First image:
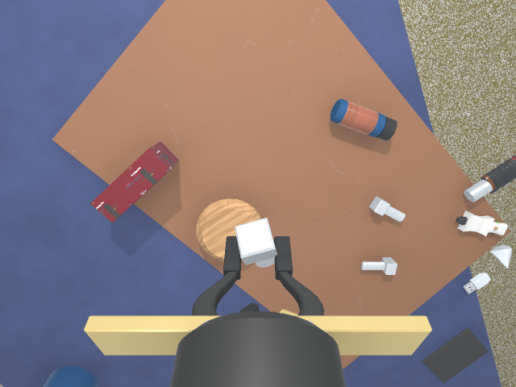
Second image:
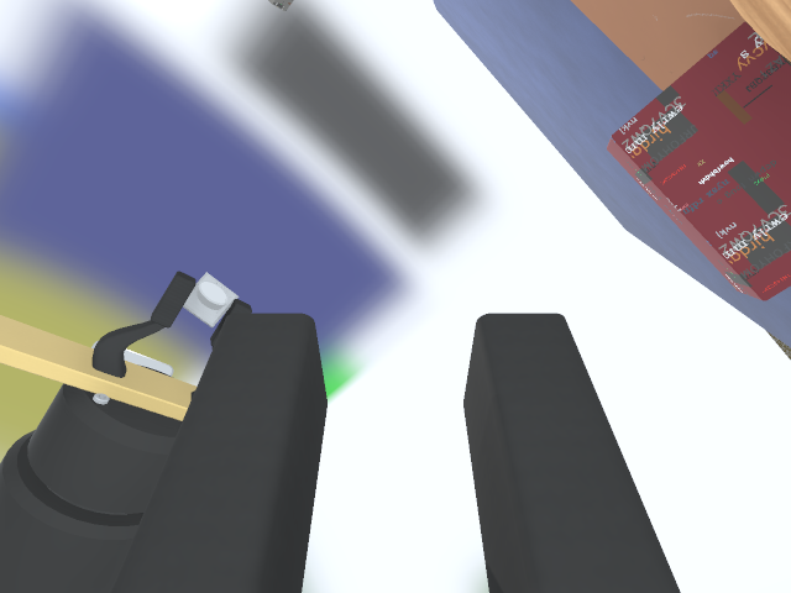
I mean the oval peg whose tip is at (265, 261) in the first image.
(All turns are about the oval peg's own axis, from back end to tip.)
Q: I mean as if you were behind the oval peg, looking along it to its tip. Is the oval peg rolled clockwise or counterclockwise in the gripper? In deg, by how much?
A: 12.8° counterclockwise
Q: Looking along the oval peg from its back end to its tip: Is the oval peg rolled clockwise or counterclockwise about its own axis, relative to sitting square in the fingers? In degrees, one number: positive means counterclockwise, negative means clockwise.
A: 12.8
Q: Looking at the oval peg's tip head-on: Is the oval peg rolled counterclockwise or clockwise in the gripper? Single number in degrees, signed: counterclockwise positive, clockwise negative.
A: -12.8
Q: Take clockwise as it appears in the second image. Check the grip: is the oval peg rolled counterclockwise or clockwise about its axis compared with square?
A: clockwise
